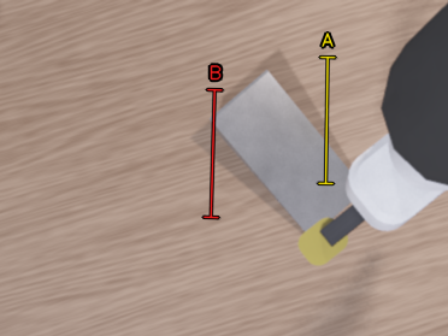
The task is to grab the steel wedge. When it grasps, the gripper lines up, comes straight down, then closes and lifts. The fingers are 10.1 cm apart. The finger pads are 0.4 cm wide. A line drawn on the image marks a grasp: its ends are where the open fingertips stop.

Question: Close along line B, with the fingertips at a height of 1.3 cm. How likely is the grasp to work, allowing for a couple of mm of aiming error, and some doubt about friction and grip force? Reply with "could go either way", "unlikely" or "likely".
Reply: unlikely
